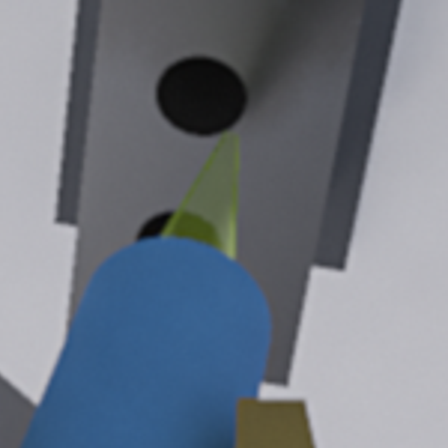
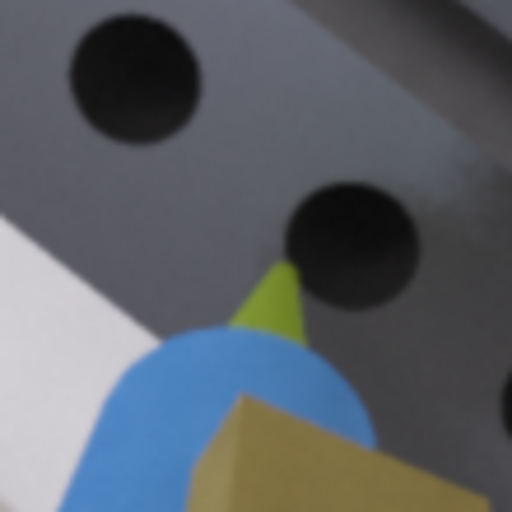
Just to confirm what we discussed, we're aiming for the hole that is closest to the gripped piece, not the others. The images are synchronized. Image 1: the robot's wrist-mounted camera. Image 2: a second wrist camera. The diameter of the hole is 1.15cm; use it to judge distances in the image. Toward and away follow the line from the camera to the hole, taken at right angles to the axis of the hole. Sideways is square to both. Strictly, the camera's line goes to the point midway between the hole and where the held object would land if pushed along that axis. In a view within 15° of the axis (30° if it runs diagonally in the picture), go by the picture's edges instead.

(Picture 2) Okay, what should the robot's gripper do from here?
Swing the gripped piece's back end 5° left and 2° away from the camera, pivoting on its tip. Shift the gripped piece 3.9 mm right and 3.8 mm towards the camera. Then push it straight in.
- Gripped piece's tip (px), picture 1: [230, 140]
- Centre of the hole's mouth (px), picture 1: [201, 96]
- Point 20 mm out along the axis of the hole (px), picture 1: [182, 182]
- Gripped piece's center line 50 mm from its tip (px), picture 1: [159, 375]
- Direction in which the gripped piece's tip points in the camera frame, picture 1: [0.14, -0.37, 0.92]
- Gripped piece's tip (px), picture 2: [282, 275]
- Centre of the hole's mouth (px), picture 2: [351, 246]
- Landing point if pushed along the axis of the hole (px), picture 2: [290, 262]
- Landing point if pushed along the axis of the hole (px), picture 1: [233, 124]
